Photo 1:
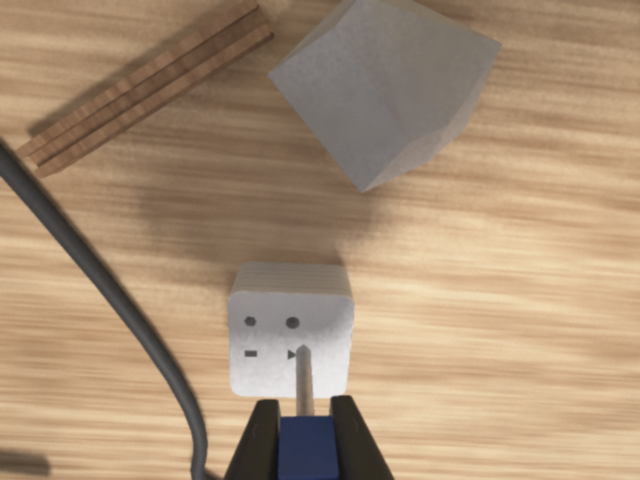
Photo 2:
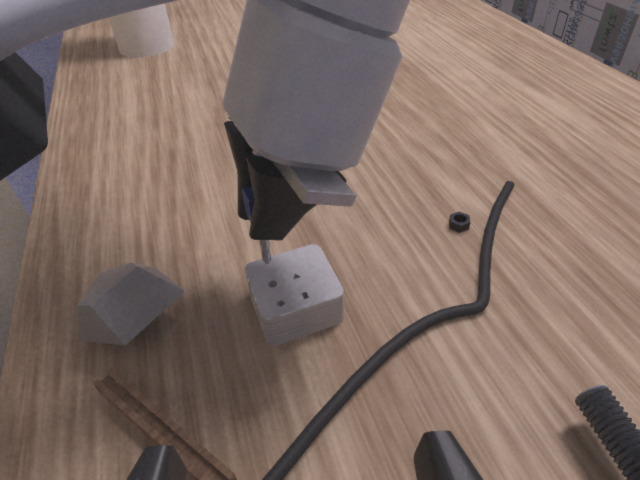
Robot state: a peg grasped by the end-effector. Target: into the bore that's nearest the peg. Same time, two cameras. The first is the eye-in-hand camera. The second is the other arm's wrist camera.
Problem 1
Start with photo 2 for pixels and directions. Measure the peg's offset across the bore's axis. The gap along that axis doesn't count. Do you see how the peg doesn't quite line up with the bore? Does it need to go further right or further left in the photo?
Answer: It needs to go further right.

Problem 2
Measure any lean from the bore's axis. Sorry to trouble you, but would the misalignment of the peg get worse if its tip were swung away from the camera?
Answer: No

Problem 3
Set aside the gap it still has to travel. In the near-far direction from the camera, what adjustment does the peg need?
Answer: Move it nearer the camera.
